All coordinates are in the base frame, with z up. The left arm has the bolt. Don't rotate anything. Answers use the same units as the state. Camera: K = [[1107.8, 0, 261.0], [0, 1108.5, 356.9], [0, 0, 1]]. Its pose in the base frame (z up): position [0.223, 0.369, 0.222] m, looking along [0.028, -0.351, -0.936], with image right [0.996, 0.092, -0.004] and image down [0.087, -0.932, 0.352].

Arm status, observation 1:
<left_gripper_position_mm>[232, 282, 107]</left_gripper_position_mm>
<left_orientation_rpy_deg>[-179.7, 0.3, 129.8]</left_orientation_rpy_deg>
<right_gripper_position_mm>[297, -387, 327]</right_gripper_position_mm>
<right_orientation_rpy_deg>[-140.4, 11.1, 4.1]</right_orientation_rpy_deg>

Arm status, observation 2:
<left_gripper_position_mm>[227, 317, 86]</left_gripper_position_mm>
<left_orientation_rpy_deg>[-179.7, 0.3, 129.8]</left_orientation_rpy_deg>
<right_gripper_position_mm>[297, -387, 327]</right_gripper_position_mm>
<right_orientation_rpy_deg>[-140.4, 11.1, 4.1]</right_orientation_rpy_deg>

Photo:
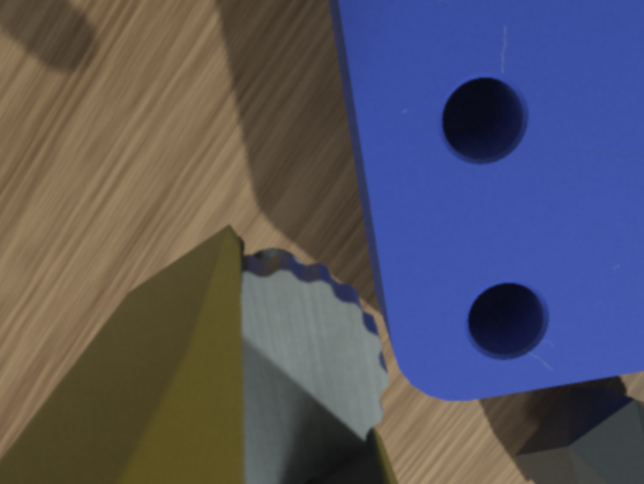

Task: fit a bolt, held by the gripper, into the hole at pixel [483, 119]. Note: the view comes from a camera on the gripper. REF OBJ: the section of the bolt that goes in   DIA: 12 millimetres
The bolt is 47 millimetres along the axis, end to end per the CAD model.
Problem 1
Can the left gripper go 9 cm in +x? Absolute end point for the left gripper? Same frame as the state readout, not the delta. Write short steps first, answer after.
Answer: Now at [227, 317, 86]
Move by [90, 0, 0]
x: 227 + 90 = 317
y: 317 + 0 = 317
z: 86 + 0 = 86
Answer: [317, 317, 86]
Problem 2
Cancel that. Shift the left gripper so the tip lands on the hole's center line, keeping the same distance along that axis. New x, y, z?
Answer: [260, 344, 86]
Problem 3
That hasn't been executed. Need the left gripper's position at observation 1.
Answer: [232, 282, 107]
